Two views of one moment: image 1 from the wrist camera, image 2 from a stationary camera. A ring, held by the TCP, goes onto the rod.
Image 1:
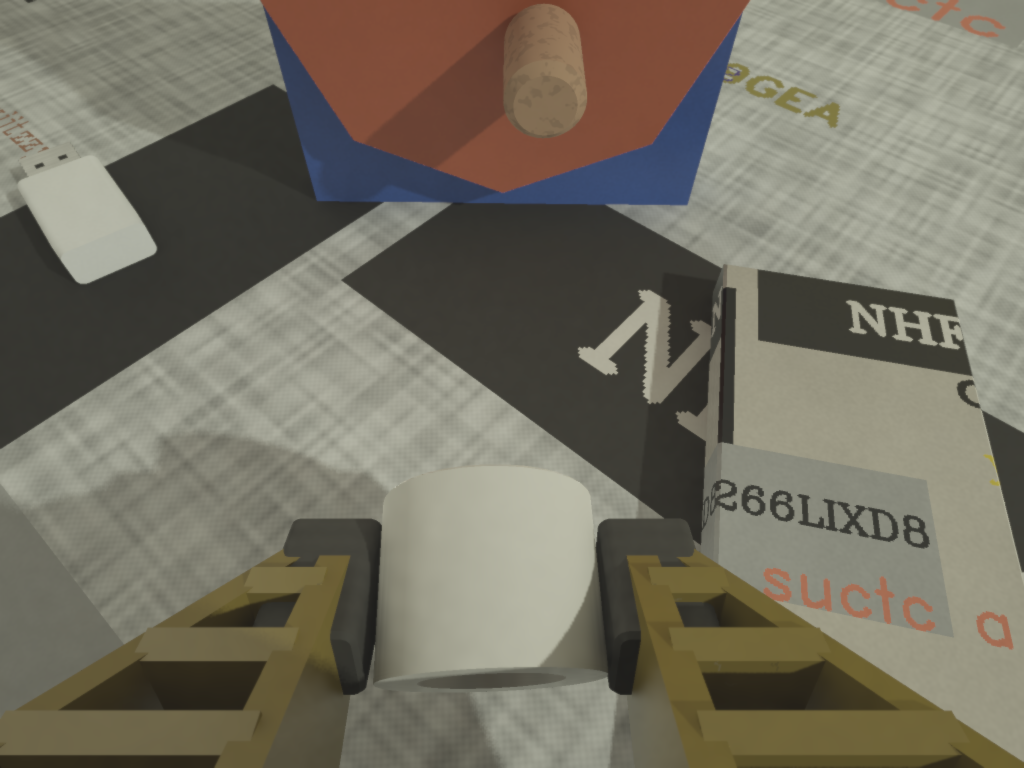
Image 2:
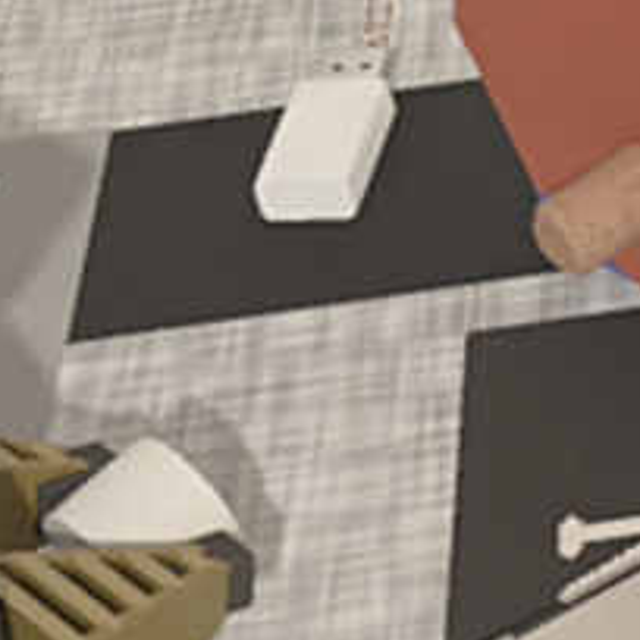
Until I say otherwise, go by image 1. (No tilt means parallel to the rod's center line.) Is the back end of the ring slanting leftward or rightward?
It slants rightward.
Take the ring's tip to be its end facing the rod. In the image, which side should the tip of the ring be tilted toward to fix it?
Right
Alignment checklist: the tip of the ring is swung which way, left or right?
left
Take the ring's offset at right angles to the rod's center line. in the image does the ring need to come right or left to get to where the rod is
right
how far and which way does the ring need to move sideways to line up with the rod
8.3 mm right
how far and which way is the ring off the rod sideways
8.3 mm left
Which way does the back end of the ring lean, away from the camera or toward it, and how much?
Away from the camera, 6.4 degrees.
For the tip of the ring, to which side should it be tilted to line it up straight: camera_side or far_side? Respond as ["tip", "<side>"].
["tip", "far_side"]
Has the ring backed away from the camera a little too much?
Yes
